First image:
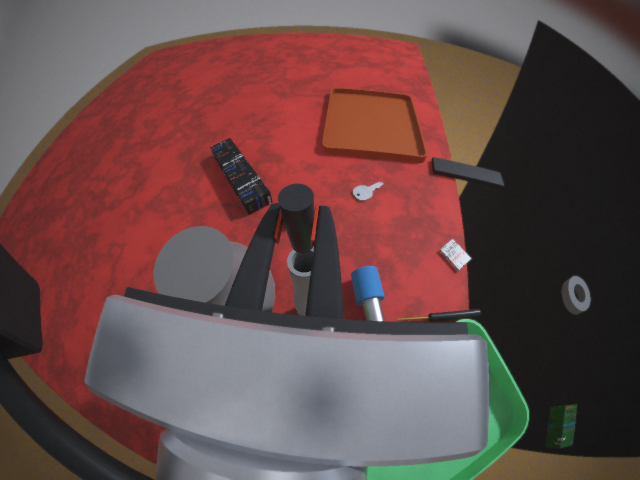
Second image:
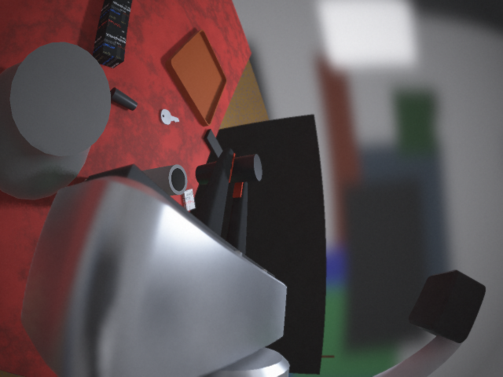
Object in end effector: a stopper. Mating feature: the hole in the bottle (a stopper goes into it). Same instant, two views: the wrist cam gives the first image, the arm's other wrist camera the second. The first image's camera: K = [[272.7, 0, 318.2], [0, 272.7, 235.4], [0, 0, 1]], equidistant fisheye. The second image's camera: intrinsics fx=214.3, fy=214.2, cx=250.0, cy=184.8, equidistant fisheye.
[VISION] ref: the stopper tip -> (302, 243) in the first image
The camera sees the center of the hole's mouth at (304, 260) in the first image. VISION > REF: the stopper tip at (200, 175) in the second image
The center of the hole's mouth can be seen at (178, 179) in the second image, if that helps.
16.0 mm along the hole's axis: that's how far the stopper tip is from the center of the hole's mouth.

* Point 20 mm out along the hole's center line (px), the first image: (301, 241)
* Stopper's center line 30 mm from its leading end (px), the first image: (296, 205)
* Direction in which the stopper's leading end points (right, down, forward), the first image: [0.03, 0.53, 0.84]
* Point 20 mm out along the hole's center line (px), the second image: (205, 176)
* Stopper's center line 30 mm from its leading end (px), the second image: (248, 168)
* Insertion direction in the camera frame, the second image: [-0.94, 0.08, 0.32]
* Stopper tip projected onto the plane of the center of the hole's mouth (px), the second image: (179, 177)
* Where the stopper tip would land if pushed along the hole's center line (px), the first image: (304, 258)
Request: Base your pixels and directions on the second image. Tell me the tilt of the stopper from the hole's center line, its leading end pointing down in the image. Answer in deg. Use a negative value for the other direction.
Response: +0.9
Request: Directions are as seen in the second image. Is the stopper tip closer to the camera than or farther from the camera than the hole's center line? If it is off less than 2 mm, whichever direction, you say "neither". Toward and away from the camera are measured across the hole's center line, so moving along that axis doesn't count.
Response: neither
